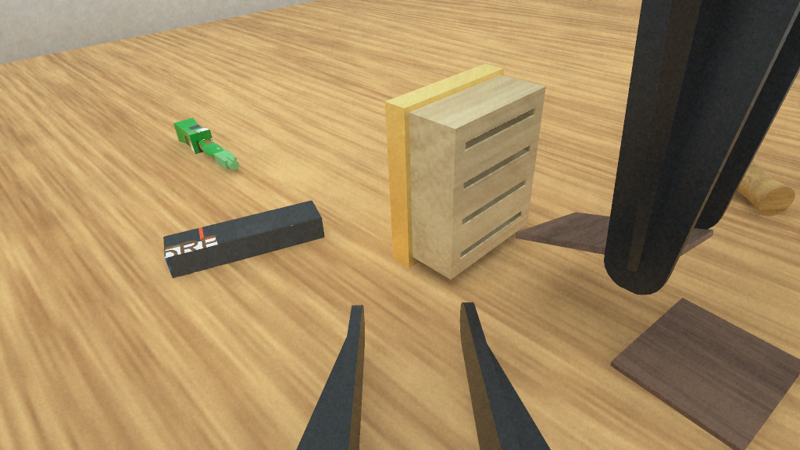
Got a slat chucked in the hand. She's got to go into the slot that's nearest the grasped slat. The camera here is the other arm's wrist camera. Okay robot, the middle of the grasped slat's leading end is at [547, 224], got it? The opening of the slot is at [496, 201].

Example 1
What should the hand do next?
Swing the slat's back end 14 degrees down in the image and 8 degrees away from the camera, pivoting on its leading end. Twist it 15 degrees counterclockwise, as seen from its back end. Shift the slat 3.2 mm away from the camera. Then slide it straight in.

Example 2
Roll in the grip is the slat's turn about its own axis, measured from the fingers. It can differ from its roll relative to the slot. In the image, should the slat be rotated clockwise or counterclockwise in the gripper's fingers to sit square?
counterclockwise
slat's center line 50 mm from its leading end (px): [684, 245]
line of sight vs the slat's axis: 61 degrees
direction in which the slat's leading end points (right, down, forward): [-0.68, -0.14, 0.72]
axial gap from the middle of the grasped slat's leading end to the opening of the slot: 26.9 mm
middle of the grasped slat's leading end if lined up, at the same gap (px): [550, 225]
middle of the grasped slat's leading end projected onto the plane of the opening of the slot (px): [492, 200]
